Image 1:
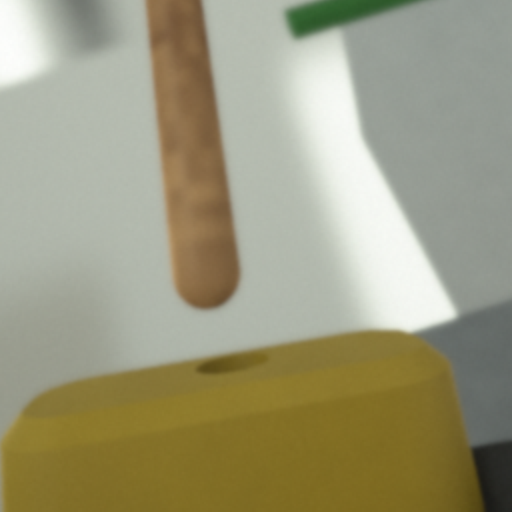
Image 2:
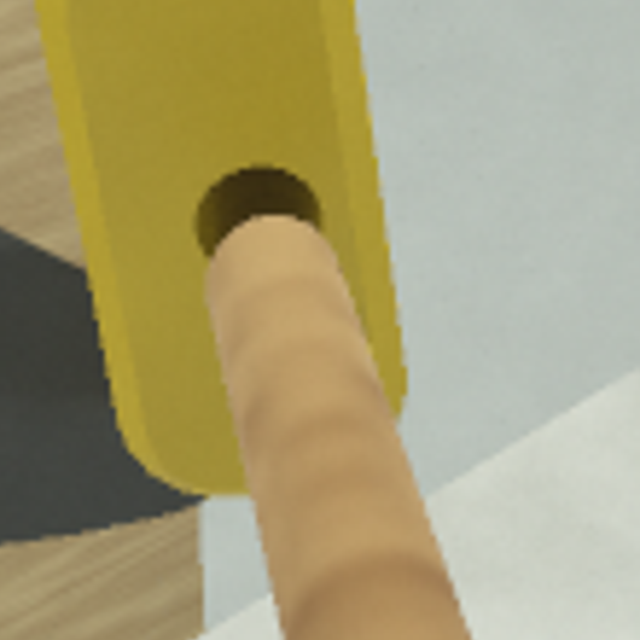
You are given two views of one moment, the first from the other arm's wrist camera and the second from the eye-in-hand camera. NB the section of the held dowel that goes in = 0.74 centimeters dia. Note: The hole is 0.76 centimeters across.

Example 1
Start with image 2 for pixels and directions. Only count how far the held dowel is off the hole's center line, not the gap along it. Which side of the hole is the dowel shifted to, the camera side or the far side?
The camera side, 2 mm.
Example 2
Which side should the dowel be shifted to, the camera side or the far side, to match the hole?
The far side, 2 mm.
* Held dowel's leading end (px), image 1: (210, 309)
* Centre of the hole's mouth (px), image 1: (232, 363)
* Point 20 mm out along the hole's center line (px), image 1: (204, 163)
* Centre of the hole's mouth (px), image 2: (259, 223)
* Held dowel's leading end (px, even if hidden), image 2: (263, 249)
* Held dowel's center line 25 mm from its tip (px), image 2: (351, 556)
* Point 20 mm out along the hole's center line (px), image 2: (262, 443)
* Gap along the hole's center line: 5 mm
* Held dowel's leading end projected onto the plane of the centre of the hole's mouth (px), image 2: (262, 200)
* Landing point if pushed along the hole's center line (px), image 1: (218, 364)
